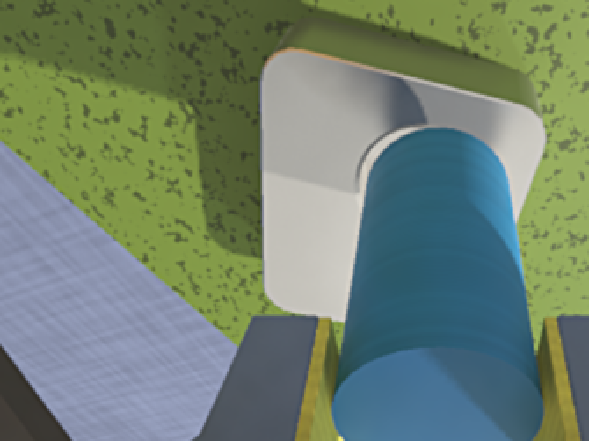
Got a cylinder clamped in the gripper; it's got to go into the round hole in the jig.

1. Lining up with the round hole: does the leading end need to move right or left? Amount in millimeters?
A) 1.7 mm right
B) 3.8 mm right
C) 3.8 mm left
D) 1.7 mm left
C
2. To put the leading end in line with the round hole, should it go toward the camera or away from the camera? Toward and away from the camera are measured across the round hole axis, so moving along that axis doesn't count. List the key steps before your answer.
Leading end at (437, 199), round hole at (421, 192)
Gap along the axis ≈ 19.0 mm
Pushed straight in, it lands at (440, 157)
Its miss has a component of 36.8 px toward the camera
Scale that way ≈ 3.91 px/mm
Offset = 36.8 / 3.91 = 9.4 mm
Answer: Away
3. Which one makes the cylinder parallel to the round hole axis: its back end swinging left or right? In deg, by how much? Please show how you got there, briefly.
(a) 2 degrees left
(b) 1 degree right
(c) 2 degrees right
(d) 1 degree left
Leading end at (437, 199)
50 mm back along its center line: (437, 374)
If it were straight, that would be at (427, 367)
The difference has a component of 11.2 px right
At about 6.43 px/mm, that's 11.2 / 6.43 = 1.7 mm
Its back end leans asin(1.7 / 50) = 2° that way, so its leading end points left
Answer: a
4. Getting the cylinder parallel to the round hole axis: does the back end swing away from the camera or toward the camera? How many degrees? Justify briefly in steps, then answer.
If it were straight, the cylinder would be seen about 29° from end-on
It's seen about 31° from end-on
Its back end leans 31 - 29 = 2° away from the camera, so its leading end points toward the camera
Answer: Toward, 2 degrees
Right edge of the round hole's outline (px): (483, 198)
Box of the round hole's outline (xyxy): [359, 129, 484, 245]
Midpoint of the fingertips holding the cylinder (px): (437, 366)
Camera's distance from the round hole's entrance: 14.7 cm
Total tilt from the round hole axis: 3 degrees
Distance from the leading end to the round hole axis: 10.1 mm
